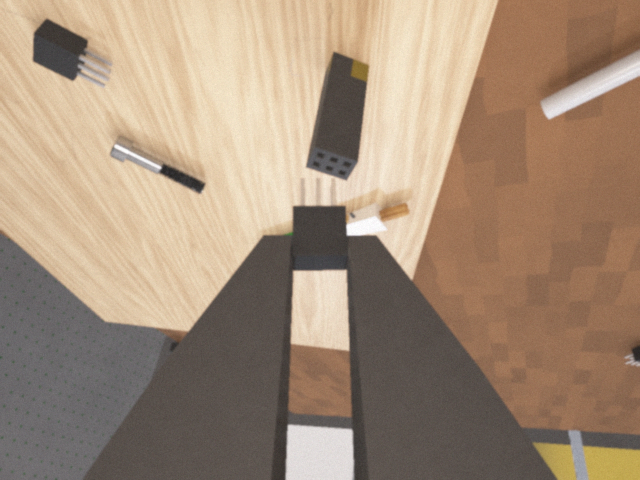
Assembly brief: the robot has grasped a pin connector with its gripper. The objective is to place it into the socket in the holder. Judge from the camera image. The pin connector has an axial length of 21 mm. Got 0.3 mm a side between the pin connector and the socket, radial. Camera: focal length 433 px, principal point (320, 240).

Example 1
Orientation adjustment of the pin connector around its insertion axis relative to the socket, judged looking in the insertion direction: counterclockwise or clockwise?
clockwise
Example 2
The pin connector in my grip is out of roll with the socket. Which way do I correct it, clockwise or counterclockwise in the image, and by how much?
Clockwise, by 16°.
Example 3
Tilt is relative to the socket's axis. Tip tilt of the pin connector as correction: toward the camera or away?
As correction, the tip should be tilted 4° away from the camera.
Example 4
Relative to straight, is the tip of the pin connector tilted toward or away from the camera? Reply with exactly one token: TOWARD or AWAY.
TOWARD
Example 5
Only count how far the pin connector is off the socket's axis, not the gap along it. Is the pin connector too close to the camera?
Yes.
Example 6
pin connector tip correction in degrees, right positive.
10
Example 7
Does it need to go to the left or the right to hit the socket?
right
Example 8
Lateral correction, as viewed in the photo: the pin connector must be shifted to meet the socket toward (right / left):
Right
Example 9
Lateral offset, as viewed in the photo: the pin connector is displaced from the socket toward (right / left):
Left
